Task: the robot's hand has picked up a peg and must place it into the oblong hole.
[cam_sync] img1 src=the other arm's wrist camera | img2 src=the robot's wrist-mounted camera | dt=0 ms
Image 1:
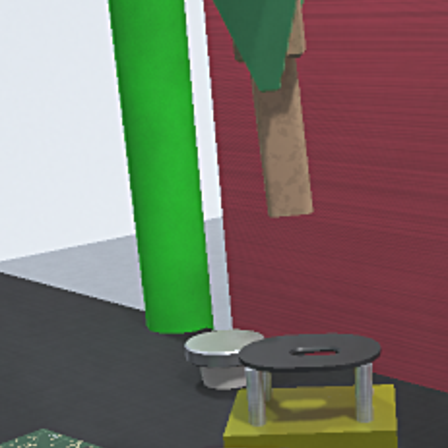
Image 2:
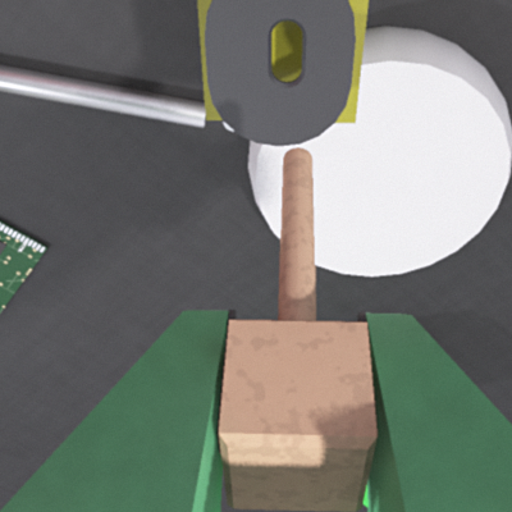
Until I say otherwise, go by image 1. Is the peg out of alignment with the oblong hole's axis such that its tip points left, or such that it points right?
right
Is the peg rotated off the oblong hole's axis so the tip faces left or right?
right
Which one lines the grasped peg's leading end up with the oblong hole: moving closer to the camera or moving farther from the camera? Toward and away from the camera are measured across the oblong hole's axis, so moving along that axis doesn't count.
farther
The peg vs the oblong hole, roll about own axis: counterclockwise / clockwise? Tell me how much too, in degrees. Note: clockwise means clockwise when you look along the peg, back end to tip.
0°
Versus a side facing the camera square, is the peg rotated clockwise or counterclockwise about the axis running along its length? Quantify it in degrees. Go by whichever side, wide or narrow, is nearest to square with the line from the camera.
5° clockwise
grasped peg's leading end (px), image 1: (290, 213)
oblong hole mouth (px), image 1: (315, 351)
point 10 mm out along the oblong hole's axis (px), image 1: (313, 318)
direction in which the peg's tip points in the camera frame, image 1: [0.09, 0.91, 0.40]
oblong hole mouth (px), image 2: (286, 54)
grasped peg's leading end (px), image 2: (297, 177)
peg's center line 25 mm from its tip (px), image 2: (296, 274)
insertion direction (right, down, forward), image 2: [0.04, -0.70, 0.71]
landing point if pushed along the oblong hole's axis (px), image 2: (299, 73)
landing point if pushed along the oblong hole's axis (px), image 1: (299, 354)
